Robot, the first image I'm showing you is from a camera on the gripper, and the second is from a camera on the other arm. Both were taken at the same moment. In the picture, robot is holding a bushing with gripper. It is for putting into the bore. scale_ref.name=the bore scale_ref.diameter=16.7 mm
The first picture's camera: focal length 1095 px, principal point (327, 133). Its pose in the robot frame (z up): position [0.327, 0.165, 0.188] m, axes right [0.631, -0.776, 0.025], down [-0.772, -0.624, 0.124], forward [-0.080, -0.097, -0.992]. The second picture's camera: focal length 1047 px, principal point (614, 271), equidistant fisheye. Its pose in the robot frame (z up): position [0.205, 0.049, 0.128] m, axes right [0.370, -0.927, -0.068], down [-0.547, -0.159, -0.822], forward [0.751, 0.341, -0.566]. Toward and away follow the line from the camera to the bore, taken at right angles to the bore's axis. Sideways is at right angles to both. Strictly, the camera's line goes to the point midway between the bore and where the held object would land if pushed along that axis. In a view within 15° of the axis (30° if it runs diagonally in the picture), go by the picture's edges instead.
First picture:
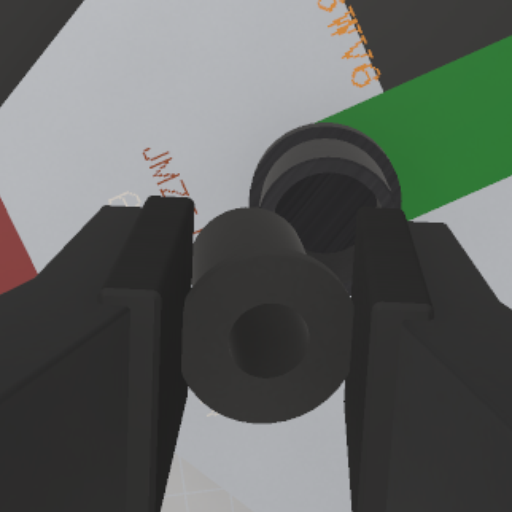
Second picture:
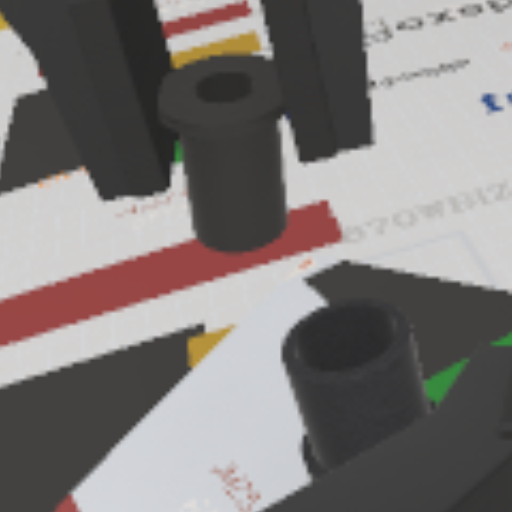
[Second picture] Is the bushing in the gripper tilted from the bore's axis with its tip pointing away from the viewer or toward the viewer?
away
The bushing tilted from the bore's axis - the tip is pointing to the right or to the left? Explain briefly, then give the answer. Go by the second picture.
Tip at (240, 222)
20 mm back along its center line: (226, 103)
If it were straight, that would be at (205, 98)
The difference has a component of 19.3 px to the right
At about 7.29 px/mm, that's 19.3 / 7.29 = 2.6 mm
Its back end leans asin(2.6 / 20) = 7° that way, so its tip points to the left
Answer: left
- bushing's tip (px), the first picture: (247, 261)
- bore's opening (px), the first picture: (328, 229)
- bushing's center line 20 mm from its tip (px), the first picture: (266, 330)
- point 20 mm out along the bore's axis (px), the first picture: (332, 262)
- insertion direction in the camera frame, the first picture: [-0.02, -0.12, 0.99]
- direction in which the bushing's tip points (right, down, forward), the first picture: [-0.17, -0.25, 0.95]
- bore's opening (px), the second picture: (344, 336)
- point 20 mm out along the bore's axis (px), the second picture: (316, 228)
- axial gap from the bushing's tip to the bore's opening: 23.3 mm
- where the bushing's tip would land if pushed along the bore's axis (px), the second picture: (278, 348)
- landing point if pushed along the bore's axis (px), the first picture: (254, 222)
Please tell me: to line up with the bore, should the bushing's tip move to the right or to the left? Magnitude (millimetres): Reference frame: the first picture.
right, 10.7 mm
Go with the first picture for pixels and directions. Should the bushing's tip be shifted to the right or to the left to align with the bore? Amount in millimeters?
right, 10.7 mm
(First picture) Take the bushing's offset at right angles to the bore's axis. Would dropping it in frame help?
Yes
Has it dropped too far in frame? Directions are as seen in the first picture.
No
